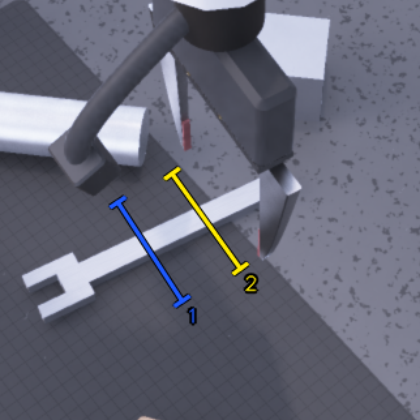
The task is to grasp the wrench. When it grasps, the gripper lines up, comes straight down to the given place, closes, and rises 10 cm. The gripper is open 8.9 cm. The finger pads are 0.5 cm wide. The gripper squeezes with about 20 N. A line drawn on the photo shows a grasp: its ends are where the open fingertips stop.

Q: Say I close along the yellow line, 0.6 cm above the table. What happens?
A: It's held firmly, and lifts cleanly.
